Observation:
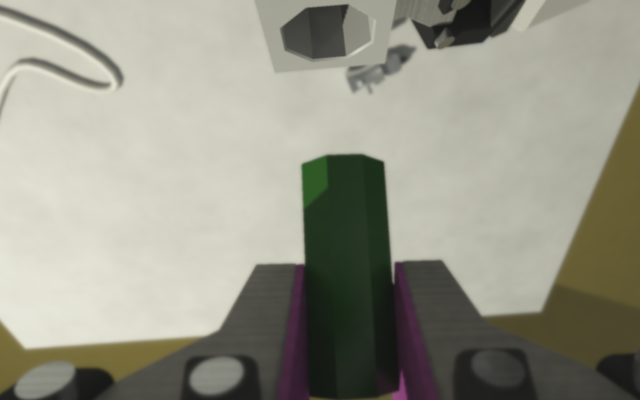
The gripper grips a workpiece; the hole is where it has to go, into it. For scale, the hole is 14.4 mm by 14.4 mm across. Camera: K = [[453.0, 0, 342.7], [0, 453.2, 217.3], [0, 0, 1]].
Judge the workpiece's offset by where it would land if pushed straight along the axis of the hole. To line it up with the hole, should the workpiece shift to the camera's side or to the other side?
the camera's side
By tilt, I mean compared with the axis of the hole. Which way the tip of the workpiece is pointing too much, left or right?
It points too much to the right.
